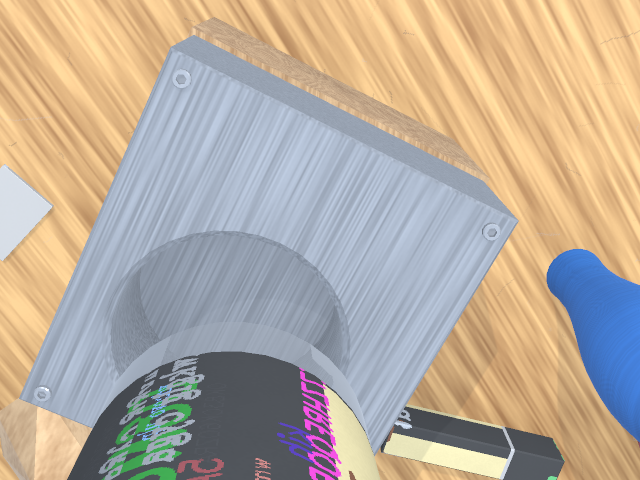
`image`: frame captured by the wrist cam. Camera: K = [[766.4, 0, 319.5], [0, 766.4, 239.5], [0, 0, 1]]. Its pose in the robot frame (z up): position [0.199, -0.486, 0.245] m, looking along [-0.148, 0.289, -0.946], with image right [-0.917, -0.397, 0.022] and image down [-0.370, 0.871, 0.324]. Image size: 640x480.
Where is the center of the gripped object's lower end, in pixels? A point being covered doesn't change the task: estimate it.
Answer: [233, 445]

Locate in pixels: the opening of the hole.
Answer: [226, 348]

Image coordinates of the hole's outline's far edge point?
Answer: [210, 446]

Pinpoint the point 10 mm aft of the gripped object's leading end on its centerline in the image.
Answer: [231, 466]

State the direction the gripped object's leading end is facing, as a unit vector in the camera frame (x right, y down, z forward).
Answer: [-0.06, -0.22, 0.97]

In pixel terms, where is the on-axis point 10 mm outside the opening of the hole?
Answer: [223, 365]

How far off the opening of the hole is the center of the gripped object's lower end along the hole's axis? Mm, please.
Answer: 35.1 mm

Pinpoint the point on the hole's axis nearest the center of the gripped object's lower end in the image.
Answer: [212, 418]

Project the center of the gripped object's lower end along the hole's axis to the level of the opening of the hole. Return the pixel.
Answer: [244, 371]

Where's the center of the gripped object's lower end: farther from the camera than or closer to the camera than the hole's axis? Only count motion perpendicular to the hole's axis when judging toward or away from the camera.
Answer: Farther

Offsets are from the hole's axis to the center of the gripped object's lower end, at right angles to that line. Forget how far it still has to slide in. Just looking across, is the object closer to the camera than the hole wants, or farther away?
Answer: farther away

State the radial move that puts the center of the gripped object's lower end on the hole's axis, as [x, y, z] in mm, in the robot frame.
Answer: [7.1, -4.8, 0.0]

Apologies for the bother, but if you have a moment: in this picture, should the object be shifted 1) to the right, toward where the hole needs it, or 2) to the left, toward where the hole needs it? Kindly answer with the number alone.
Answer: 2

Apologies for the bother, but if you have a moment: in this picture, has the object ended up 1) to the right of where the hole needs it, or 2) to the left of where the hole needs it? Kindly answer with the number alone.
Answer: 1

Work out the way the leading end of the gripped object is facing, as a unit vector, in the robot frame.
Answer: [-0.01, 0.11, -0.99]

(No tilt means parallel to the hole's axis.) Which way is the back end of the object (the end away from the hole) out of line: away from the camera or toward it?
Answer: Toward it

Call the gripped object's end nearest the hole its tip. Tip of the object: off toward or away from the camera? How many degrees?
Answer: Away, 6°
